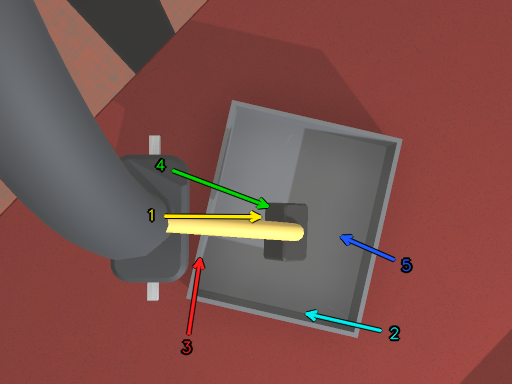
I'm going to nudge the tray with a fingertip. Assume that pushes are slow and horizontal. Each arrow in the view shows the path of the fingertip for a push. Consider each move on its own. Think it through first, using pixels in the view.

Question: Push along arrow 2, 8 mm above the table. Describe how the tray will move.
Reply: Center of mass: (292, 217)
Path: (380, 330) to (307, 313)
Looking along the push, its line passes 83 mm left of the center of mass.
Pushing on the left turns it clockwise.
Answer: It slides, and turns clockwise by about 20° (seen from above).

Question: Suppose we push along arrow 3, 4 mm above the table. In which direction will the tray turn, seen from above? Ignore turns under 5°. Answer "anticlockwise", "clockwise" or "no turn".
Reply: Center of mass: (292, 217)
Path: (188, 333) to (199, 259)
Looking along the push, its line passes 78 mm left of the center of mass.
Pushing on the left turns it clockwise.
Answer: clockwise
